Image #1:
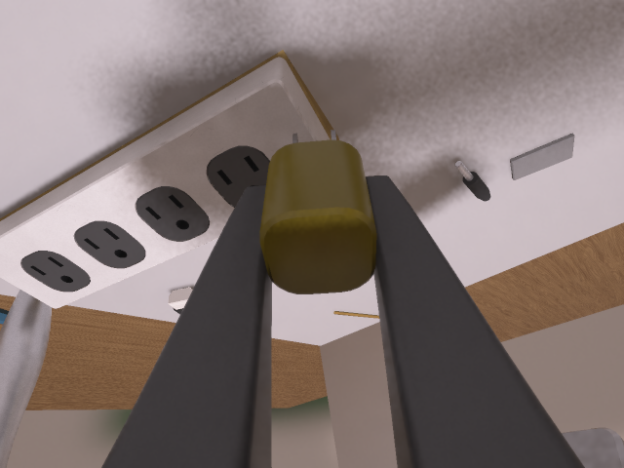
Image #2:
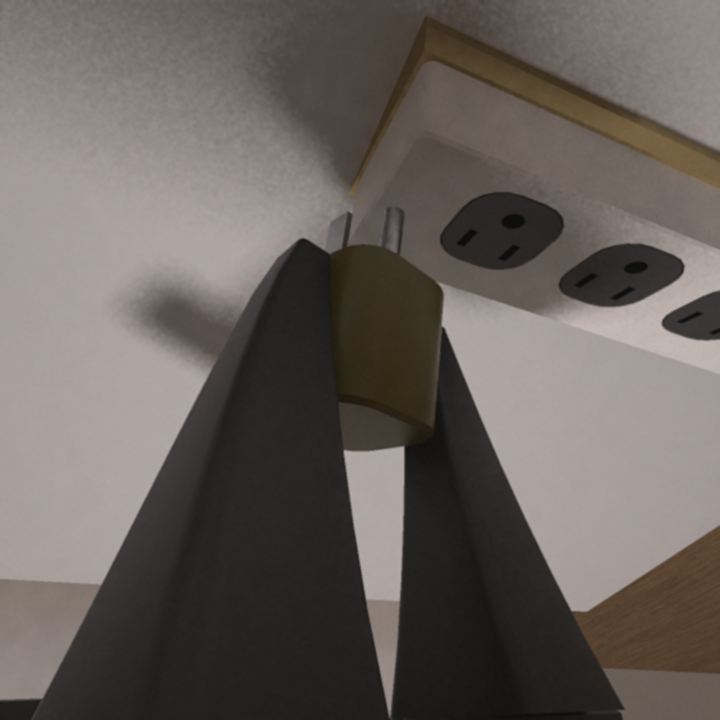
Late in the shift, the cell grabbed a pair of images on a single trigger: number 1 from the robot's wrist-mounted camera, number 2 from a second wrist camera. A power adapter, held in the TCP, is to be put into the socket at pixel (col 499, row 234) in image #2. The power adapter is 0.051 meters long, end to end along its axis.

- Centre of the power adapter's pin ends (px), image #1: [316, 152]
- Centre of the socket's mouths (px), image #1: [245, 180]
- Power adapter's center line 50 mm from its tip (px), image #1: [319, 256]
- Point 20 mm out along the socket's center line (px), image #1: [239, 213]
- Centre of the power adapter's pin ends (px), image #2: [376, 222]
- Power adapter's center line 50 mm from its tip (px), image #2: [346, 426]
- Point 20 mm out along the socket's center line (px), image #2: [497, 303]
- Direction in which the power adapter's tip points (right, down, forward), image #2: [0.13, -0.90, 0.41]
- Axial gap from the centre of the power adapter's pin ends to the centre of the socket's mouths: 8 mm
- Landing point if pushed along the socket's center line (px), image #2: [379, 196]
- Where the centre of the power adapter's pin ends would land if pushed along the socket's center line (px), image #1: [315, 141]
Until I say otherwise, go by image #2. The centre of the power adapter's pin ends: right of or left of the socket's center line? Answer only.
Left
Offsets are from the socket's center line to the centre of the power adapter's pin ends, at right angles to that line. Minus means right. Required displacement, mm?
-30 mm
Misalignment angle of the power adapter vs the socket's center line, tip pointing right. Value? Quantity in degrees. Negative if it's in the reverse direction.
0
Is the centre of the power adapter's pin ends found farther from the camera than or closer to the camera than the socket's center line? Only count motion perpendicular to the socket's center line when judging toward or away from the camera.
Closer
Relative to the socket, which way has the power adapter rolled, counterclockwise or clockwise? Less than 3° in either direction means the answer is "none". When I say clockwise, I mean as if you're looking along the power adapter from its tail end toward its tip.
Clockwise
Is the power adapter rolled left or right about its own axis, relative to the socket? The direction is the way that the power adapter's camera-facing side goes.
Right
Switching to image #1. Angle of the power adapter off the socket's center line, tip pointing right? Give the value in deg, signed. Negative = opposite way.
0
